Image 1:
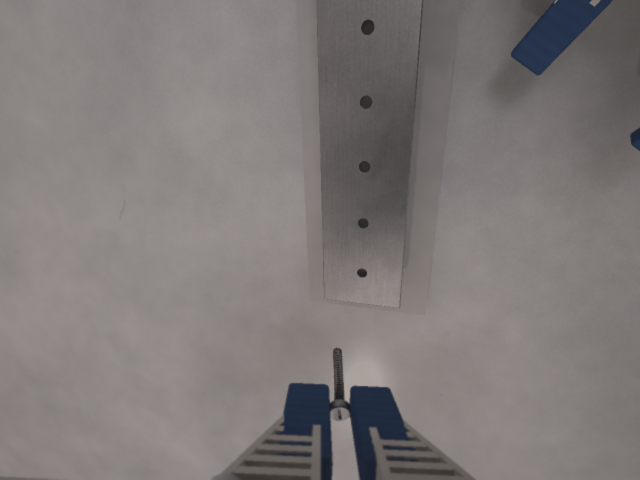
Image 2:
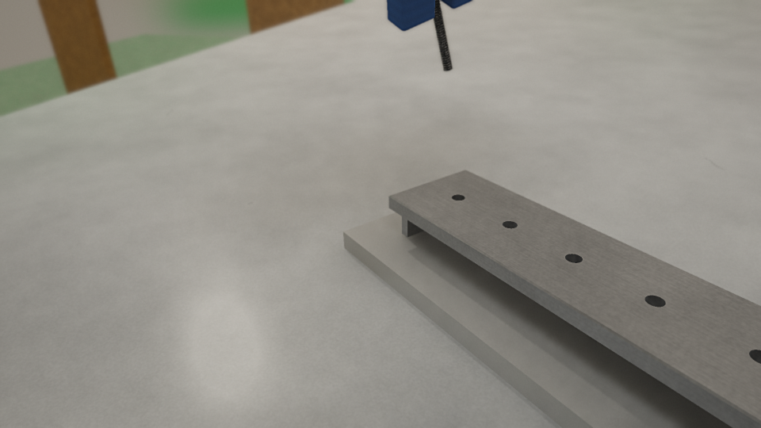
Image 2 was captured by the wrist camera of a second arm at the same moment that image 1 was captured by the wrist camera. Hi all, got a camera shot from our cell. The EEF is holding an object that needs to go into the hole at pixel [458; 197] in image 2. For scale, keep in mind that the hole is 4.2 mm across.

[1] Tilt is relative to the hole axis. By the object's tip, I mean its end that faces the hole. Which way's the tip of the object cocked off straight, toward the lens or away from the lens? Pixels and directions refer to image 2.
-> Away

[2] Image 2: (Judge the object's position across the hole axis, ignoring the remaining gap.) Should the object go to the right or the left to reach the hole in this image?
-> The right

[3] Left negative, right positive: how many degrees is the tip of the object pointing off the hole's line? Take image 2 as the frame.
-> 11.7°

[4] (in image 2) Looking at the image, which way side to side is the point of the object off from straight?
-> Right

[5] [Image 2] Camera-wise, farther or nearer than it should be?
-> Farther

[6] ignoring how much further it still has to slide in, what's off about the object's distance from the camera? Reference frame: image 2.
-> it's too far

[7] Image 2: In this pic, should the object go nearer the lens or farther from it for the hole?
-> Nearer
